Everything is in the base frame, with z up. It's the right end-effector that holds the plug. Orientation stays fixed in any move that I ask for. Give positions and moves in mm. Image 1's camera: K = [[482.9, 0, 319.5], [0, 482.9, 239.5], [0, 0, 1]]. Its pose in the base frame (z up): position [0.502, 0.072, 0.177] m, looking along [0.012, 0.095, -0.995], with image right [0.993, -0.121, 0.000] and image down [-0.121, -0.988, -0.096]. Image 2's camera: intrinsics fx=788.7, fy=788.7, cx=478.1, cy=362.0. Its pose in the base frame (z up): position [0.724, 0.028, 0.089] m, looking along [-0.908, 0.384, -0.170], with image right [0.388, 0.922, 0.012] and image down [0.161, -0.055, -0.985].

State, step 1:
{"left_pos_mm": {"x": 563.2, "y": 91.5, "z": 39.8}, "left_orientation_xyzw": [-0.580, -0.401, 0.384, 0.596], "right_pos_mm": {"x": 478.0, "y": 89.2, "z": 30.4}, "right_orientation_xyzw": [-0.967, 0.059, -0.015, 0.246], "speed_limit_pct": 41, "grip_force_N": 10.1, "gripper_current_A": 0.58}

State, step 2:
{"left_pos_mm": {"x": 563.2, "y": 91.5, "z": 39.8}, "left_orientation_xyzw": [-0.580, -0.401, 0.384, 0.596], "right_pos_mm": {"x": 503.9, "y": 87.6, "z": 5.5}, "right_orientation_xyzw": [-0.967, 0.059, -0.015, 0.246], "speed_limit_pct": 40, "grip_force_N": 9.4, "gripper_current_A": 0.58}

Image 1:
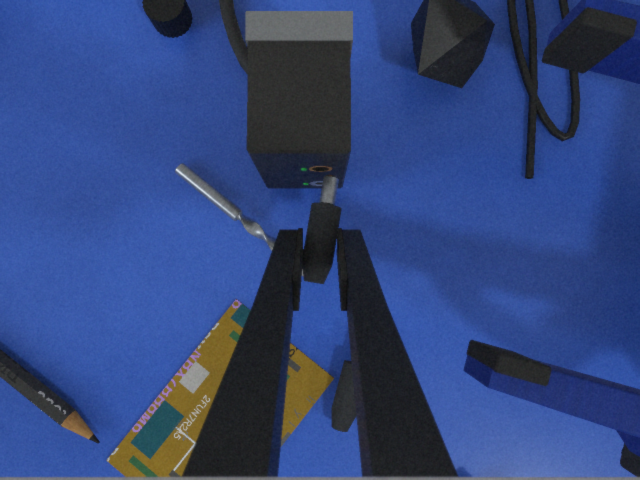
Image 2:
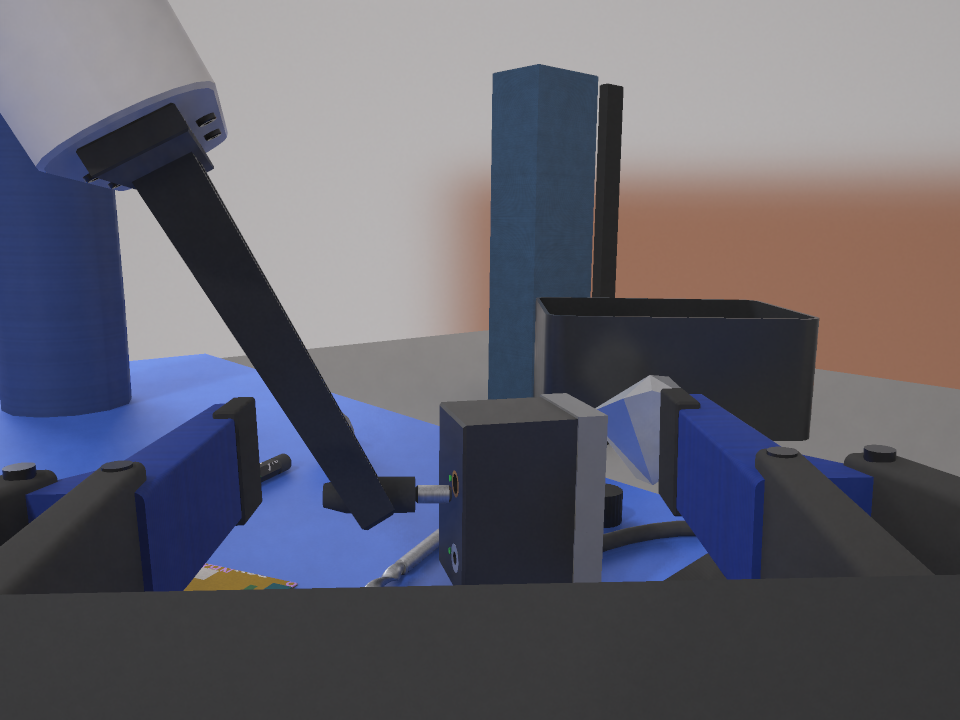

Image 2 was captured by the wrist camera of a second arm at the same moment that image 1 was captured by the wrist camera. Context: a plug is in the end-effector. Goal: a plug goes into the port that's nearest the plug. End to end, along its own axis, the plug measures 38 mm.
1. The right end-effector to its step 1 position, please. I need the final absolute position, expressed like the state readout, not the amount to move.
{"x": 478.0, "y": 89.2, "z": 30.4}
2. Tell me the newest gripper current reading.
0.58 A
